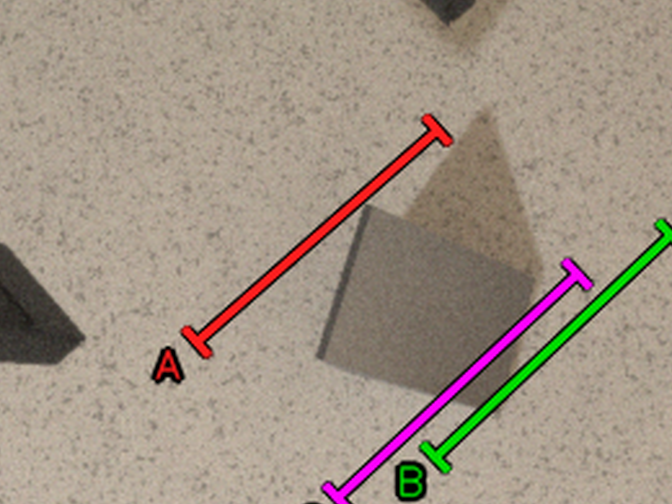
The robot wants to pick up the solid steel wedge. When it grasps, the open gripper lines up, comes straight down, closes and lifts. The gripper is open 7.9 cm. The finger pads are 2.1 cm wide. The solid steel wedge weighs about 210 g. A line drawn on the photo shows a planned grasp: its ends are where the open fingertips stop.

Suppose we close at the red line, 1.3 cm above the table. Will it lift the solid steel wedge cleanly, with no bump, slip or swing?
No.
